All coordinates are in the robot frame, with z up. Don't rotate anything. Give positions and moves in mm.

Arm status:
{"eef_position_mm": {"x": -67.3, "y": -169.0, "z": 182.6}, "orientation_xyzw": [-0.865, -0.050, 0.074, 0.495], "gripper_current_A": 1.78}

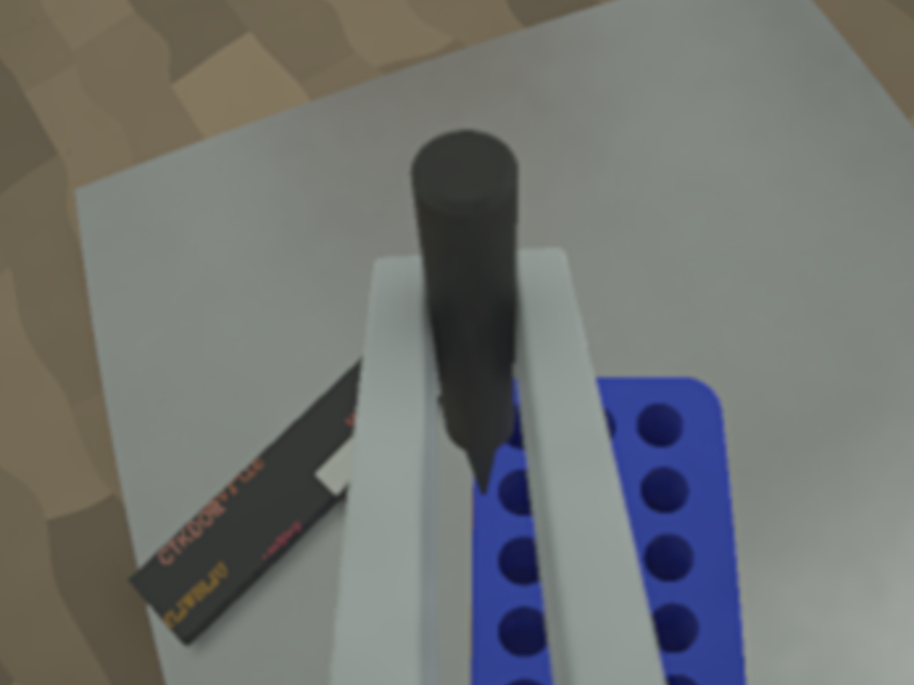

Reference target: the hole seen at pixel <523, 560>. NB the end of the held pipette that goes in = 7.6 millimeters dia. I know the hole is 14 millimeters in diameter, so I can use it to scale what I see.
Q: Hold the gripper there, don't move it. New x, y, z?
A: {"x": -67.3, "y": -169.0, "z": 182.6}
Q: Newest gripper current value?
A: 1.78 A
